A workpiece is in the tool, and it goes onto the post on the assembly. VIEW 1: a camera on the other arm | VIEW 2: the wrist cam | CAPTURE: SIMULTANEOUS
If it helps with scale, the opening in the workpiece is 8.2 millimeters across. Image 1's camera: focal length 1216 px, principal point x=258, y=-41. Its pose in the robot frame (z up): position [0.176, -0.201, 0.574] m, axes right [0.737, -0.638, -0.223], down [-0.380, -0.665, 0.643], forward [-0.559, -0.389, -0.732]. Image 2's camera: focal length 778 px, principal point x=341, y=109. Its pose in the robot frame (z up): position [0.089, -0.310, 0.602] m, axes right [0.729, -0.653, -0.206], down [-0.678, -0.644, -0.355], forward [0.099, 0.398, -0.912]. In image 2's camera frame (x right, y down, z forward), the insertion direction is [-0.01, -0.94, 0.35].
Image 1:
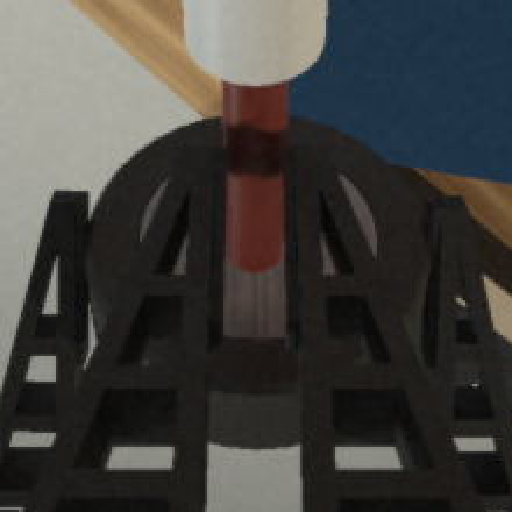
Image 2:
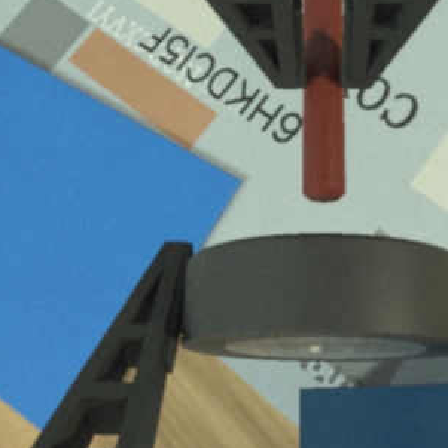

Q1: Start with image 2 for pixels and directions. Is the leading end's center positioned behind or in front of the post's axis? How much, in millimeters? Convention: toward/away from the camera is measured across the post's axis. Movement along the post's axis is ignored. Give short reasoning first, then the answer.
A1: Image 2: leading end at x=327, y=265, post at x=324, y=199
Image 1: leading end at x=258, y=234, post at x=254, y=252
Let g be the gap along the axis, d the offset away from image 2's camera, and s the offset to the right in image 2
s ≈ 0.5 mm
In image 2 it looks 9.7 mm out along the axis: 0.97 g + 0.24 d = 9.7
In image 1 it looks -2.1 mm out along the axis: 0.56 g - 0.83 d = -2.1
Solving: g = 8.0 mm, d = 7.9 mm
Answer: behind, 7.9 mm
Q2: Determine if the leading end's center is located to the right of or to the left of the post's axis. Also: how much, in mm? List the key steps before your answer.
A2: Leading end at x=327, y=265, post at x=324, y=199
Gap along the axis ≈ 8.0 mm
Pushed straight on, it lands at x=327, y=211
Its miss has a component of 3.2 px to the right
Scale that way ≈ 6.87 px/mm
Offset = 3.2 / 6.87 = 0.5 mm
Answer: right, 0.5 mm
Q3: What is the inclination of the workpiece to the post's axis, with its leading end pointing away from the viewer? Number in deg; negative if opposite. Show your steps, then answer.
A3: If it were straight, the workpiece would be seen about 81° from end-on
It's seen about 78° from end-on
Its back end leans 81 - 78 = 3° toward the viewer, so its leading end points away from the viewer
Answer: 3
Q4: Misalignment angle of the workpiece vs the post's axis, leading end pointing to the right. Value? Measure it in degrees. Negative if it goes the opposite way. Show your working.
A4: Leading end at x=327, y=265
10 mm back along its center line: x=326, y=335
If it were straight, that would be at x=328, y=335
The difference has a component of 1.4 px to the left
At about 7.05 px/mm, that's 1.4 / 7.05 = 0.2 mm
Its back end leans asin(0.2 / 10) = 1° that way, so its leading end points to the right
Answer: 1
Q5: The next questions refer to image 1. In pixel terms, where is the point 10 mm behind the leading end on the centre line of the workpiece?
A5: x=256, y=285
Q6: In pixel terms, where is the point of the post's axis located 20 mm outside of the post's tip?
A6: x=254, y=349
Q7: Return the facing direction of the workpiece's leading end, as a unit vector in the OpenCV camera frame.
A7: [0.02, -0.77, -0.64]
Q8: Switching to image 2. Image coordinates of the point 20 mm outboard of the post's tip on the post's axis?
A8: x=325, y=347
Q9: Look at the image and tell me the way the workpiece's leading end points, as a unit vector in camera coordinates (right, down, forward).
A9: [0.01, -0.92, 0.39]
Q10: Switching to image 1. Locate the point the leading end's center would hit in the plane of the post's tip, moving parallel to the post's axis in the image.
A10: x=258, y=193
